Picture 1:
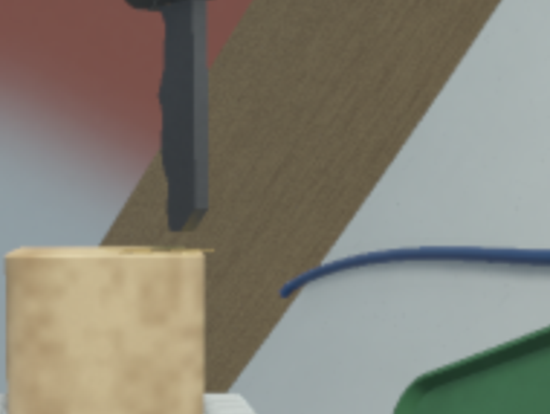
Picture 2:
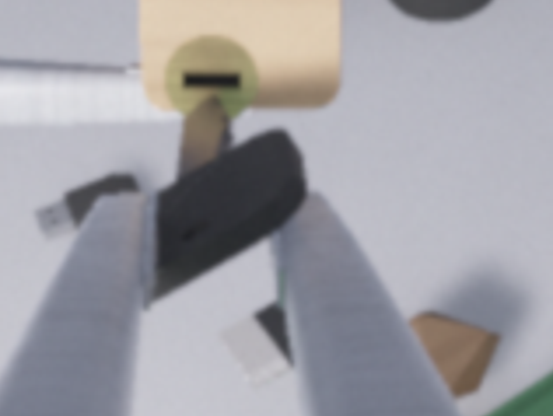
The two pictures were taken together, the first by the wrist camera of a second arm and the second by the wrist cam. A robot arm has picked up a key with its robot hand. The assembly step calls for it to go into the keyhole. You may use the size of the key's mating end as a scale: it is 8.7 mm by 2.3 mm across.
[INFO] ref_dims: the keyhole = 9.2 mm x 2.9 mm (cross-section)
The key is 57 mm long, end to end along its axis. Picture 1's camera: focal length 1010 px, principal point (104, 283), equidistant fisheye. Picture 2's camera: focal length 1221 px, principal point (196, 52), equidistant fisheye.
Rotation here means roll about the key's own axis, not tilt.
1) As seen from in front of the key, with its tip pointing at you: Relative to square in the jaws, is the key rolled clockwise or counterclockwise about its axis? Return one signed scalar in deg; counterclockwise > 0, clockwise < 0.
-32
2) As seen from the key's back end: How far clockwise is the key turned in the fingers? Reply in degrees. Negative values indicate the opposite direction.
-32
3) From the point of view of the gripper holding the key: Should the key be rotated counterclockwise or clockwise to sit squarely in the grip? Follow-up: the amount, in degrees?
32° clockwise
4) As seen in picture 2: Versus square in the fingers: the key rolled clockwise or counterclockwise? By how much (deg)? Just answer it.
32° counterclockwise
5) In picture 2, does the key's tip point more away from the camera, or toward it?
away
